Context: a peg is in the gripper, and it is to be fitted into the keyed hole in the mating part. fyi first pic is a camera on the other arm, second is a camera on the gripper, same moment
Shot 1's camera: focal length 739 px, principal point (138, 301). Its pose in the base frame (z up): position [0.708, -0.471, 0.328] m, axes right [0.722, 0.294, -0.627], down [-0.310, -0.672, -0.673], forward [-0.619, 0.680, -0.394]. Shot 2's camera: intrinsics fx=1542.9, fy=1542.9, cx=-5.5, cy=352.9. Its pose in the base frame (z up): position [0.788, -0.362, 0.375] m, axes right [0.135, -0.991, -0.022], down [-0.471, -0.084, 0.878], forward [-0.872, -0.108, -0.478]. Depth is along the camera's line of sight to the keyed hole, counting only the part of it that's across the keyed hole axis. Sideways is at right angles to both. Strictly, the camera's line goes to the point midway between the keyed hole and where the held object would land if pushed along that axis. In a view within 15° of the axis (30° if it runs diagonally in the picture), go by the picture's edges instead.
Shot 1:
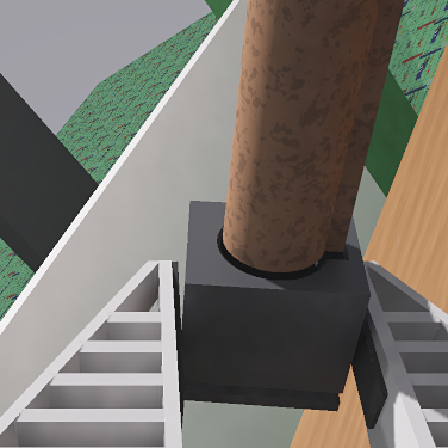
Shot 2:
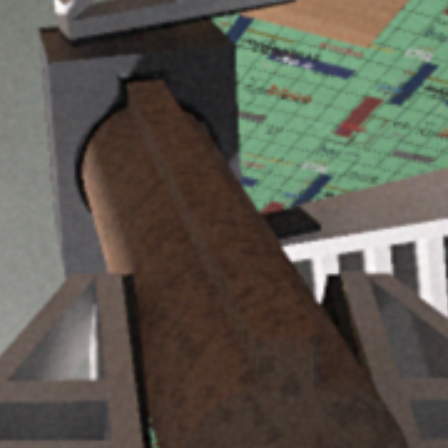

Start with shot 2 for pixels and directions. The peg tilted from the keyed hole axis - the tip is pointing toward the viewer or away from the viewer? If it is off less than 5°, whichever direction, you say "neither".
neither
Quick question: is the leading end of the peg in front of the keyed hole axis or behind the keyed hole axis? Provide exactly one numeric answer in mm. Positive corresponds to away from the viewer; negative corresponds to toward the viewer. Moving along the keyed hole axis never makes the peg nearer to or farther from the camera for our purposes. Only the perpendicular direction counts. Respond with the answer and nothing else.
0.1
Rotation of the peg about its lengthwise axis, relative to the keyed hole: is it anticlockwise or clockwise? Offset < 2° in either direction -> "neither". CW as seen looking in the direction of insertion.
neither
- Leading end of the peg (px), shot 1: (273, 243)
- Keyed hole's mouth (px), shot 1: (273, 244)
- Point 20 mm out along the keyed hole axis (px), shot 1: (295, 106)
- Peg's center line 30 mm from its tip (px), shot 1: (309, 19)
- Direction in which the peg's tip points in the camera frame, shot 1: [-0.01, 0.75, 0.66]
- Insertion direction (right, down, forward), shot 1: [-0.01, 0.75, 0.66]
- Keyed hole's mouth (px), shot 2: (148, 167)
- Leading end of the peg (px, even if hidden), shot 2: (149, 168)
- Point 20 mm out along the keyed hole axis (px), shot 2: (172, 221)
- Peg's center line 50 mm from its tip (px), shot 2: (225, 337)
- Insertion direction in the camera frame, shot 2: [-0.01, -0.36, 0.93]
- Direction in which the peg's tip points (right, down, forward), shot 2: [-0.02, -0.35, 0.93]
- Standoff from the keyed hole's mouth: 0.2 mm
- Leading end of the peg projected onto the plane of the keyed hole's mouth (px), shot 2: (149, 167)
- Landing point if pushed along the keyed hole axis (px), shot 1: (272, 244)
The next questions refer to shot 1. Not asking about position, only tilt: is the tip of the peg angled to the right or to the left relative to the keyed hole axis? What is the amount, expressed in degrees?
0°
